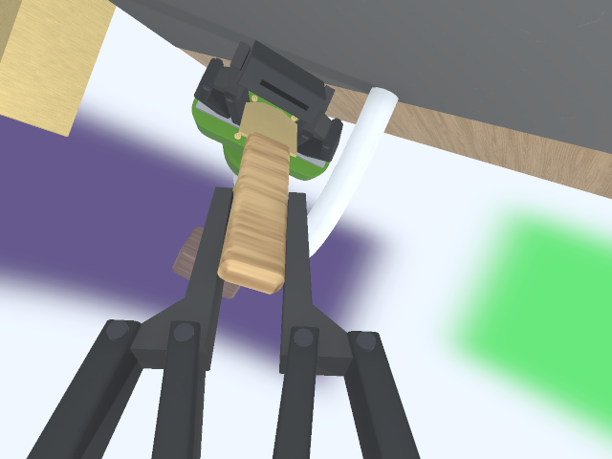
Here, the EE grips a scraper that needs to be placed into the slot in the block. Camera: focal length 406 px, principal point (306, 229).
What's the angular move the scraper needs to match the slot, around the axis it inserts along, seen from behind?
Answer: 5.7 degrees clockwise
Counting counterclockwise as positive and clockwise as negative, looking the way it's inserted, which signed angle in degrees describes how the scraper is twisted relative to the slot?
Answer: 5.7°
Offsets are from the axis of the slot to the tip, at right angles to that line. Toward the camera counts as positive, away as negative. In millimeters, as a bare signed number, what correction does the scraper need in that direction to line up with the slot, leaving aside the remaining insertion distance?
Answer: 2
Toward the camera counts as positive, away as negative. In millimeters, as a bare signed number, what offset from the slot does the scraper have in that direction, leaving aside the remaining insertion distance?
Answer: -2
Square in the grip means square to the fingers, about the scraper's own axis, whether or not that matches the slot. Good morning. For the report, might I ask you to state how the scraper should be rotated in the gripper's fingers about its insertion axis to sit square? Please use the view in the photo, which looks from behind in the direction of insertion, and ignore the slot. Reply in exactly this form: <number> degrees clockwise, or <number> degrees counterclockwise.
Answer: 20.5 degrees counterclockwise
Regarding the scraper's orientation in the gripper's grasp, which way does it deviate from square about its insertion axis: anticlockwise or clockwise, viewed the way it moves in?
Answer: Clockwise
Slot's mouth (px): (284, 95)
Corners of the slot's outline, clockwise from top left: (262, 79), (309, 106), (306, 111), (259, 84)
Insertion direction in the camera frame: [-0.01, -0.65, 0.76]
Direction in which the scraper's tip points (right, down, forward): [-0.01, -0.65, 0.76]
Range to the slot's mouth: 20.7 cm
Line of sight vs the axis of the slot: 22.4 deg
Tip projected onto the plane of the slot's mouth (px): (273, 98)
